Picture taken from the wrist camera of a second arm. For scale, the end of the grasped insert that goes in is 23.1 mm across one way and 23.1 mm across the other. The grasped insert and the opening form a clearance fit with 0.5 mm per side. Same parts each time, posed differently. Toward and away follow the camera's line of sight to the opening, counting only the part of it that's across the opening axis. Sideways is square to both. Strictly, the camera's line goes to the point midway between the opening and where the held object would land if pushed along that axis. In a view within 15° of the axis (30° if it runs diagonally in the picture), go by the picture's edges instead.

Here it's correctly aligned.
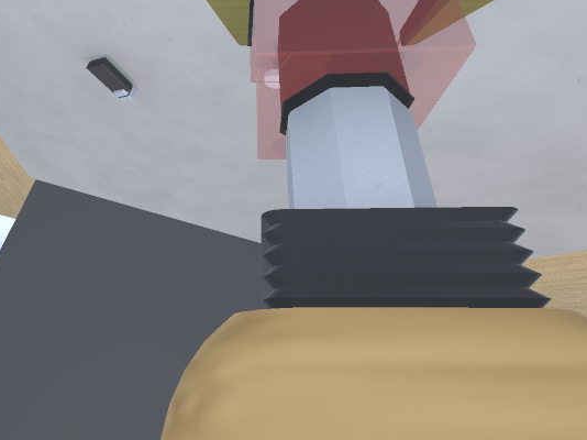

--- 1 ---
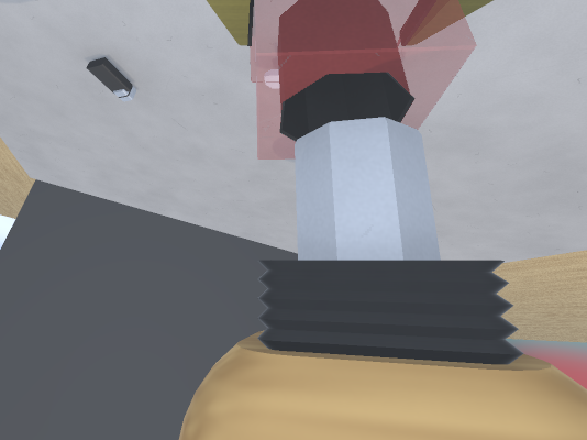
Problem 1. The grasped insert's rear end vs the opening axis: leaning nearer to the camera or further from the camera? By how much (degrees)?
Further, 8.3°
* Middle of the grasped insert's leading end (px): (353, 143)
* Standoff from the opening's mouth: 4.9 mm

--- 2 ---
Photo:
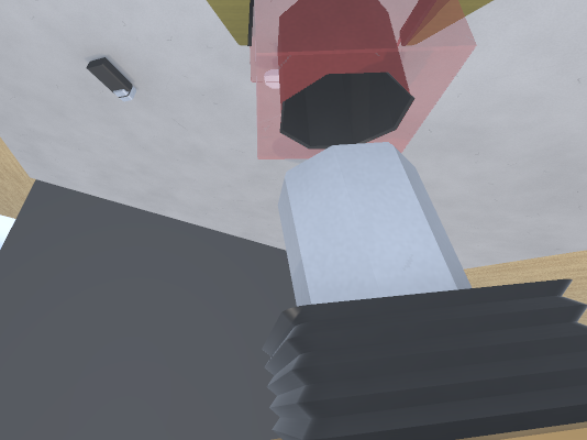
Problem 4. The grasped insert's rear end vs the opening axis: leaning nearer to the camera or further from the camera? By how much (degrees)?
Nearer, 4.5°
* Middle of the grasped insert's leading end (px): (341, 181)
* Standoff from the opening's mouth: 15.1 mm

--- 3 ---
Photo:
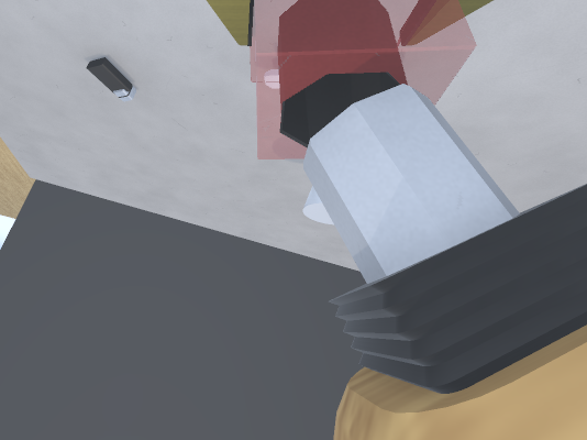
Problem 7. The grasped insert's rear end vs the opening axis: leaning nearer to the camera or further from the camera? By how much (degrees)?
Further, 11.0°
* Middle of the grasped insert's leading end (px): (359, 129)
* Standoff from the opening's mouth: 6.2 mm

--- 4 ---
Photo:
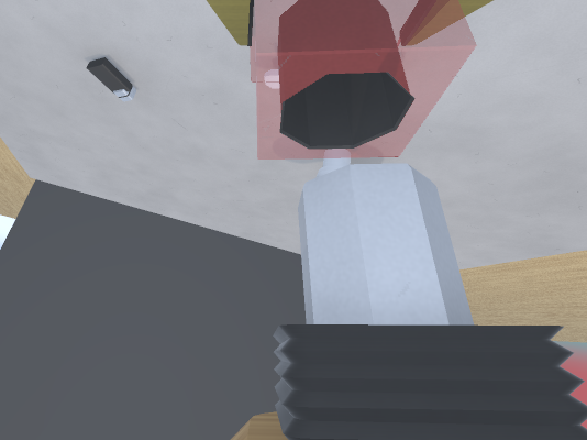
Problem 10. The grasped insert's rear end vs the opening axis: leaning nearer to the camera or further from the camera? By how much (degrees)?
0.0°
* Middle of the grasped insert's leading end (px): (360, 191)
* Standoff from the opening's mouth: 15.8 mm

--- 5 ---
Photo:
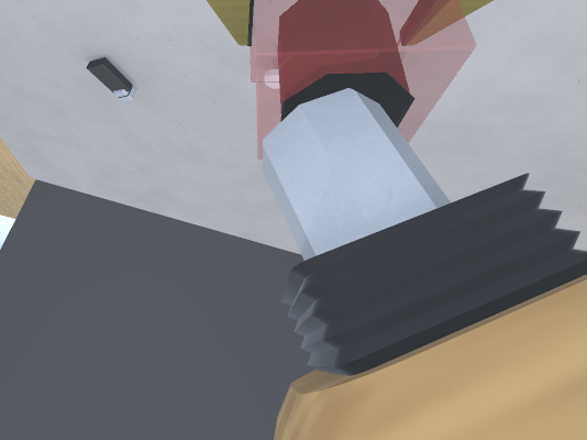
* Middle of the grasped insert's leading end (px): (315, 133)
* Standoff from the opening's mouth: 5.4 mm

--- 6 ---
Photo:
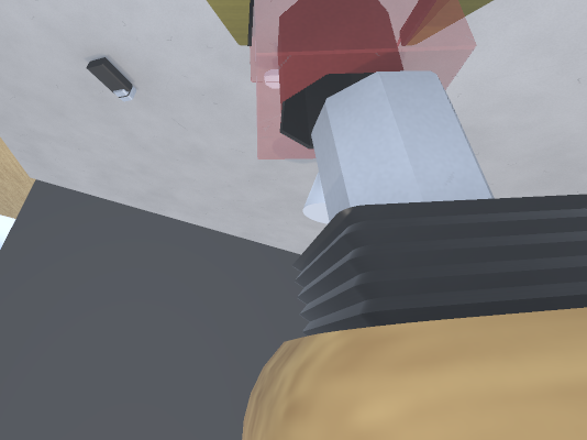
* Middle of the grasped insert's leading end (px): (375, 113)
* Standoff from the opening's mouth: 2.8 mm
